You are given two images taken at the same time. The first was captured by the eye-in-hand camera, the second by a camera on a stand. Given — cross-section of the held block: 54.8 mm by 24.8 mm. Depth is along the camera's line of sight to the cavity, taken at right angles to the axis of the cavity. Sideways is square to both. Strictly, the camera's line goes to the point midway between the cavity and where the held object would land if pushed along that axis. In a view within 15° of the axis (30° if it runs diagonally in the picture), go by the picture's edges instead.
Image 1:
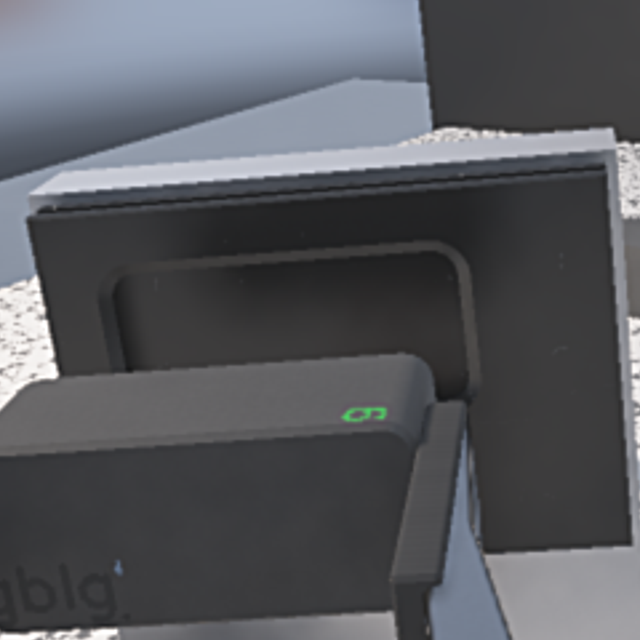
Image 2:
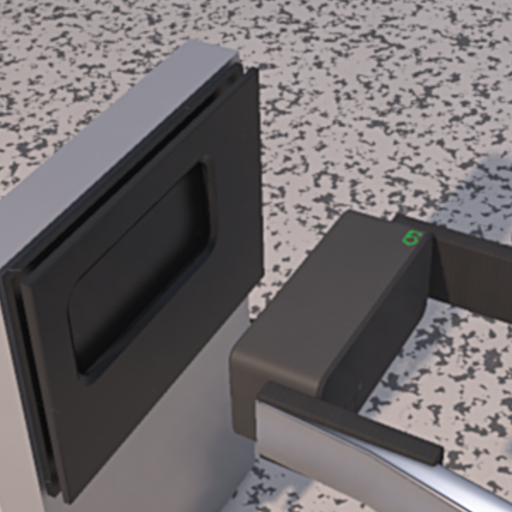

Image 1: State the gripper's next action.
It's lined up and straight, so guide it straight in.
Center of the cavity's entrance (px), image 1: [290, 340]
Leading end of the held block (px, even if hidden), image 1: [234, 450]
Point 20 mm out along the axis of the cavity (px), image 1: [261, 395]
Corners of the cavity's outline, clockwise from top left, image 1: [105, 277], [455, 251], [471, 402], [133, 425]
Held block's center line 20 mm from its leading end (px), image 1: [190, 533]
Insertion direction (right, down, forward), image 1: [0.03, -0.27, 0.96]
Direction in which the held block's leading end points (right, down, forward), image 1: [0.03, -0.27, 0.96]
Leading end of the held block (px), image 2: [292, 316]
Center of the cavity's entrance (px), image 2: [149, 267]
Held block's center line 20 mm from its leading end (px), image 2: [378, 345]
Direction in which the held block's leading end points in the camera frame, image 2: [-0.86, -0.29, 0.42]
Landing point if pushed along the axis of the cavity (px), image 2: [150, 266]
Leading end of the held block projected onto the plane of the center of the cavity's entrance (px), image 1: [290, 340]

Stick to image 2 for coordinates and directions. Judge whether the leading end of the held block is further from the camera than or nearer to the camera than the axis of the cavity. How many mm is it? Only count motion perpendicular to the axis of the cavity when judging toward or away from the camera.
0 mm

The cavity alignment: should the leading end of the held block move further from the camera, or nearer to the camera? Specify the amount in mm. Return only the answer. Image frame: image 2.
0 mm

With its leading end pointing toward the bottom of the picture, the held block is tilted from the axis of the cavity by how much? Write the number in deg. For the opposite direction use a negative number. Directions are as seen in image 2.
0
